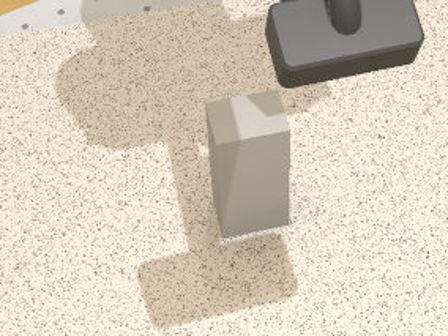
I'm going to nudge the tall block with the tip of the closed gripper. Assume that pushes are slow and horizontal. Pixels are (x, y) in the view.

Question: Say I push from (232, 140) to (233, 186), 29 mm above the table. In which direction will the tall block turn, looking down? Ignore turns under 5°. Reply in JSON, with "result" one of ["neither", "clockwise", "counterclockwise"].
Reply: {"result": "counterclockwise"}
